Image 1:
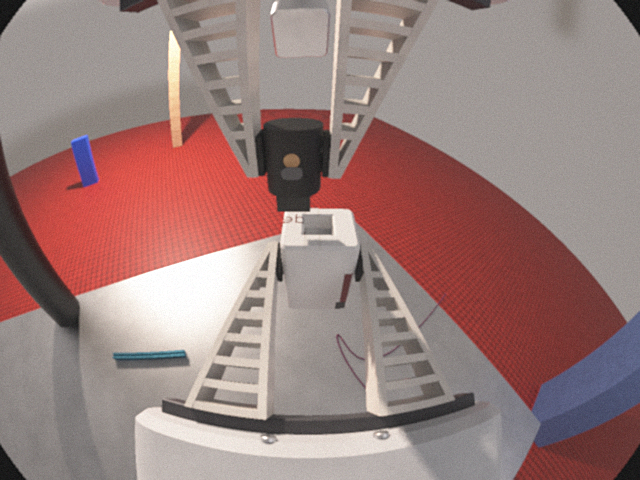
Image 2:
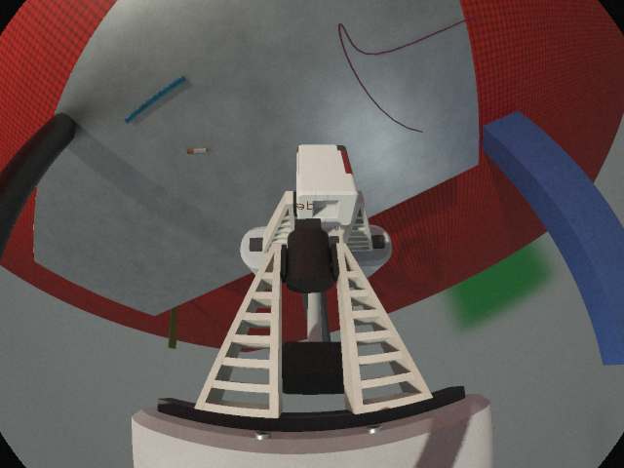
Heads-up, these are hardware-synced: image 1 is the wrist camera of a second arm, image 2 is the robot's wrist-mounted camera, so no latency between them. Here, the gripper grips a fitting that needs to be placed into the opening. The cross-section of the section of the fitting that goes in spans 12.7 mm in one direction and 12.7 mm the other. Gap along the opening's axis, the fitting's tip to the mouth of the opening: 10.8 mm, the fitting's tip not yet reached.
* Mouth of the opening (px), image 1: (318, 223)
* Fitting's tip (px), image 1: (294, 203)
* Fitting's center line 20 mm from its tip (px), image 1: (293, 157)
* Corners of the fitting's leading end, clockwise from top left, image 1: (281, 195), (309, 195), (309, 212), (278, 211)
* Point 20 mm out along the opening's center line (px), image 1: (320, 183)
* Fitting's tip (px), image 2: (307, 226)
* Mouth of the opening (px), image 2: (325, 210)
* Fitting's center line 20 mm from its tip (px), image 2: (308, 260)
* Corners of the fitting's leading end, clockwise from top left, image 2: (295, 218), (320, 218), (318, 233), (296, 233)
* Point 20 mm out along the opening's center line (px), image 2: (328, 240)
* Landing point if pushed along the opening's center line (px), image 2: (307, 210)
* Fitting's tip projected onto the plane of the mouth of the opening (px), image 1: (295, 223)
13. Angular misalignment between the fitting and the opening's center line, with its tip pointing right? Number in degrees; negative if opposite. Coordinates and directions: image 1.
0
